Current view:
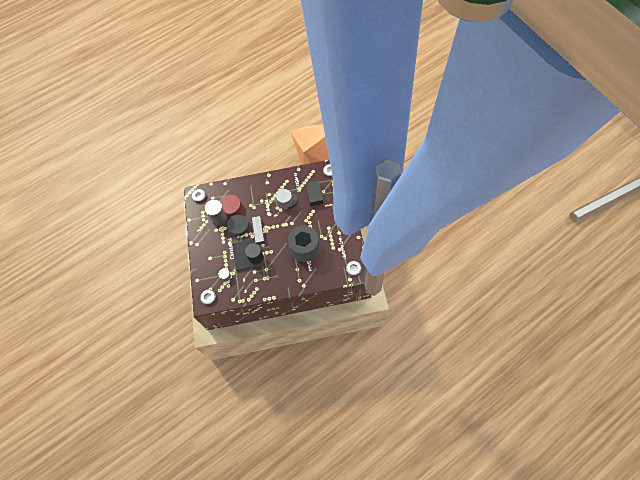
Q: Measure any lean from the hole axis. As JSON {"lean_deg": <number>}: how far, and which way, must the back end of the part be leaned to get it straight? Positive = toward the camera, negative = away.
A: {"lean_deg": 2}

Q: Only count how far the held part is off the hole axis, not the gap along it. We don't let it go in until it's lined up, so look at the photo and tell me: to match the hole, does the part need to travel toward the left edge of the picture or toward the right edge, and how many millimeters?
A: Toward the left edge, 21 mm

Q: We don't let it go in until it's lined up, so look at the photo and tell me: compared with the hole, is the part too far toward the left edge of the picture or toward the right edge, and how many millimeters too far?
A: Toward the right edge, 21 mm

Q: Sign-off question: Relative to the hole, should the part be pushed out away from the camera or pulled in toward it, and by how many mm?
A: Out away from the camera, 18 mm

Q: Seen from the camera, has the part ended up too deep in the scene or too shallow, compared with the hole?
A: Too shallow
